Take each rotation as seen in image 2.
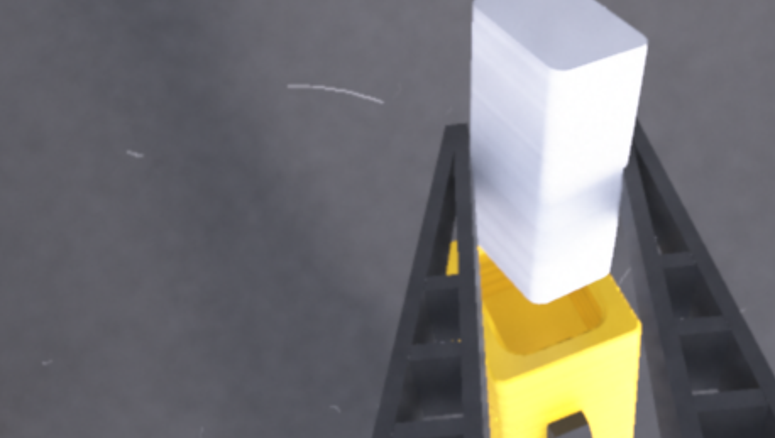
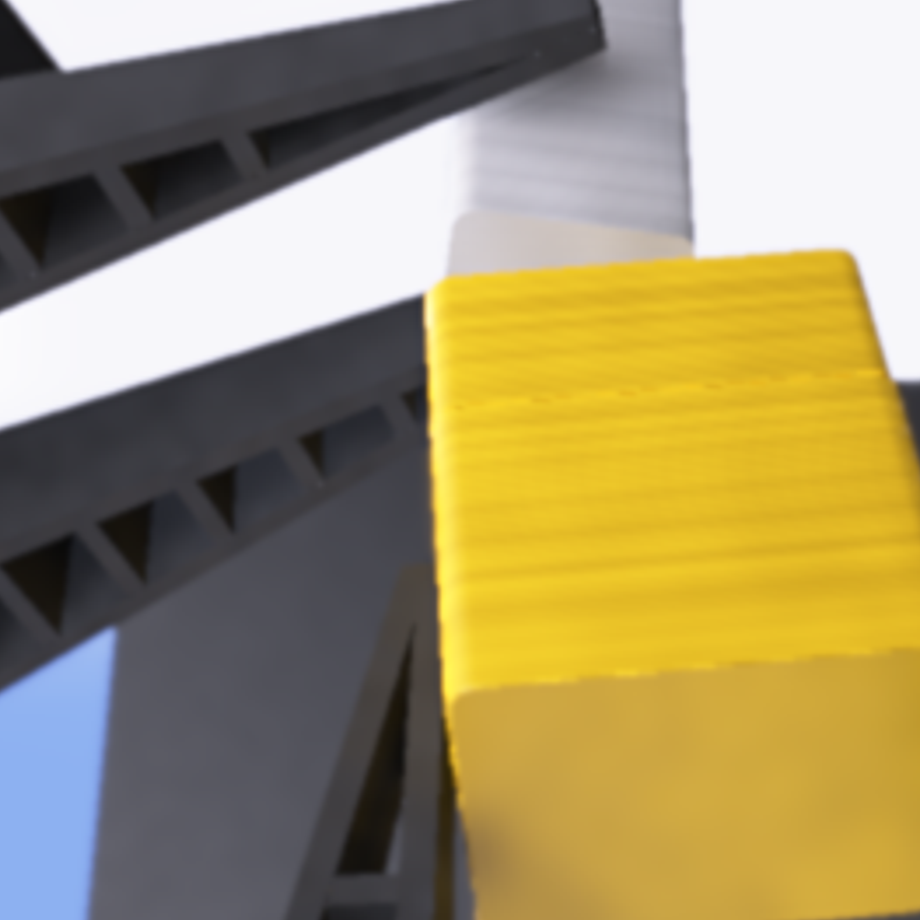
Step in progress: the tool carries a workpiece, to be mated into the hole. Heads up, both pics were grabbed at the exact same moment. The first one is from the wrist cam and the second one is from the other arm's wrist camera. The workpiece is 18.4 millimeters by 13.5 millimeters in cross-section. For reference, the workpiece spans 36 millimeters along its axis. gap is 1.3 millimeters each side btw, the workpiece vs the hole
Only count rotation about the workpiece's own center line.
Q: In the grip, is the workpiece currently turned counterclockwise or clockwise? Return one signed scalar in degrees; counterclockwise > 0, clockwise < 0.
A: -30

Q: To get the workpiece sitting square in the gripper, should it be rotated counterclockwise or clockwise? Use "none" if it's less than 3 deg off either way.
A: Counterclockwise
